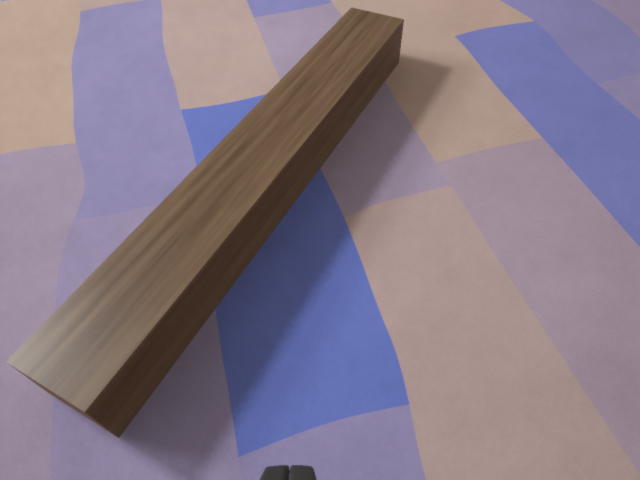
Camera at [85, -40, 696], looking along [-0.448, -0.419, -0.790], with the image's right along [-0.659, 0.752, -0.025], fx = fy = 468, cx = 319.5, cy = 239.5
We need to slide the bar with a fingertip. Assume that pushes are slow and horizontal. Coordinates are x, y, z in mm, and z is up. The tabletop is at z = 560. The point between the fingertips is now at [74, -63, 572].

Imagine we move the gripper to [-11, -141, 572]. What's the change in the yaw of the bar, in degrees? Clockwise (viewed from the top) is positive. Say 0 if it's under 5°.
0

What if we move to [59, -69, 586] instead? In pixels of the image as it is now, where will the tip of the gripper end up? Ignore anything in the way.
[309, 395]
